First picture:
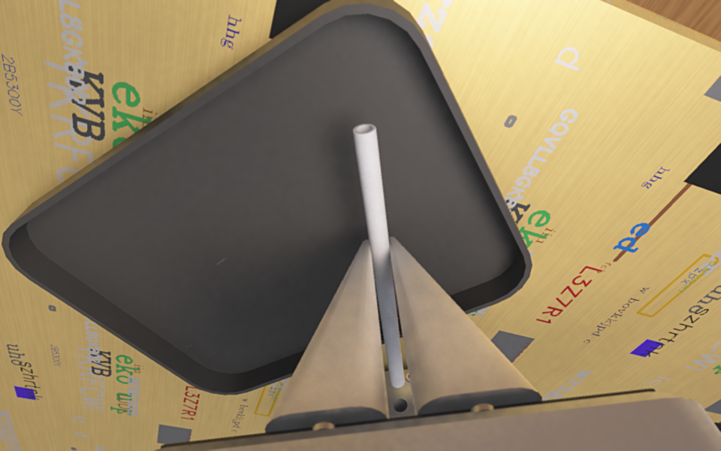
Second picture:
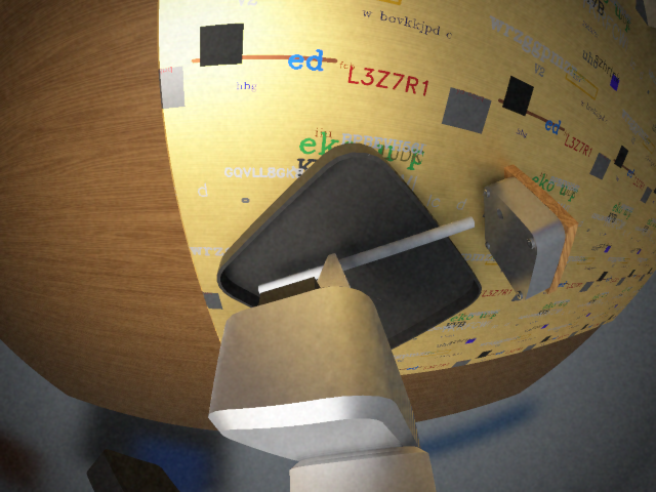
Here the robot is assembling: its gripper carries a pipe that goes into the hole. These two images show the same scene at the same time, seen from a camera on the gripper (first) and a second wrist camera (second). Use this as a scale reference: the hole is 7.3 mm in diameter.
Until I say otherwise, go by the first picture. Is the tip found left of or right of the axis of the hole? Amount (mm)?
Right, 1.5 mm
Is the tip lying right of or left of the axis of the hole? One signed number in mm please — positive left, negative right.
-1.5
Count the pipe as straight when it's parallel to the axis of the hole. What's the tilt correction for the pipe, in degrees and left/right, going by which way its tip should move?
3.3° right
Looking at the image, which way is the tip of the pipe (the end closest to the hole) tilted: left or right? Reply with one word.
left
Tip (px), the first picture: (397,381)
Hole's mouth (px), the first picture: (400,405)
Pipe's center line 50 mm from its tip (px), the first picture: (388,314)
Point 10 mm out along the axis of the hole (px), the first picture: (397,394)
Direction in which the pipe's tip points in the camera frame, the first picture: [0.13, 0.77, 0.62]
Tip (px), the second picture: (472,221)
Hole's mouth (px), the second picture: (500,214)
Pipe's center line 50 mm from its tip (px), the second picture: (393,248)
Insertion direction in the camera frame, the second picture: [0.91, -0.35, -0.22]
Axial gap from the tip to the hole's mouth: 18.9 mm
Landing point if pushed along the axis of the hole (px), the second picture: (498,211)
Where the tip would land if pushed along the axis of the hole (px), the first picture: (402,401)
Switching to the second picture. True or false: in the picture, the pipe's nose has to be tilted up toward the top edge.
True
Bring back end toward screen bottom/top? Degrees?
Toward screen bottom, 2.4°
